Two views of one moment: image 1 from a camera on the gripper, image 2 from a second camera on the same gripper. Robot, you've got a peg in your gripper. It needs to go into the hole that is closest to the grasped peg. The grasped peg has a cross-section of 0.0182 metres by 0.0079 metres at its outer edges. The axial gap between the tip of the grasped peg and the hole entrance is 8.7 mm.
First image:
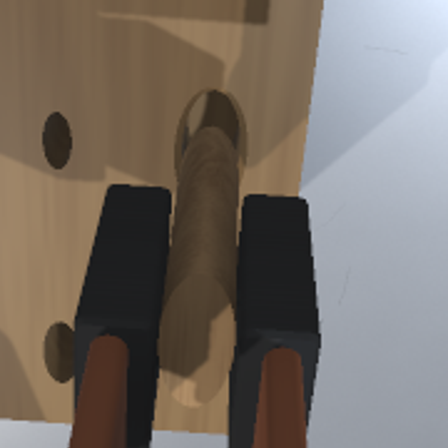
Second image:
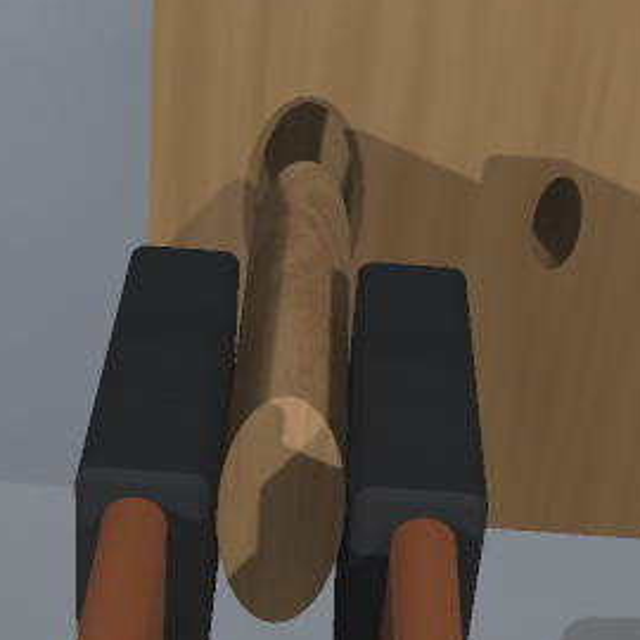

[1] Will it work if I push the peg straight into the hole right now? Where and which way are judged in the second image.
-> Yes. It's lined up and straight, so slide it straight in.
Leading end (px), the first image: (208, 186)
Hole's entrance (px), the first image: (210, 152)
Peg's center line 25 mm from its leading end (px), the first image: (198, 316)
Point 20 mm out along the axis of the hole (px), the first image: (204, 238)
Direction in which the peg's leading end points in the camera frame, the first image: [0.03, -0.49, 0.87]
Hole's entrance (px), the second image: (303, 205)
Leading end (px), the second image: (299, 262)
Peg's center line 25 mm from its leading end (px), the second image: (283, 470)
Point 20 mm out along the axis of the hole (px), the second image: (292, 347)
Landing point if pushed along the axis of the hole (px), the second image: (303, 205)
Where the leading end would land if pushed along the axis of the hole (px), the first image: (210, 152)
